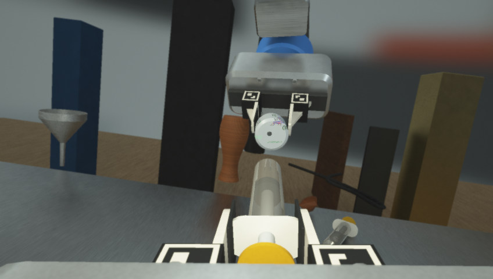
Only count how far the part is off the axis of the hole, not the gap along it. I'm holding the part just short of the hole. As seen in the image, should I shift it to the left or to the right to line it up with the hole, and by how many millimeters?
To the right, 2 mm
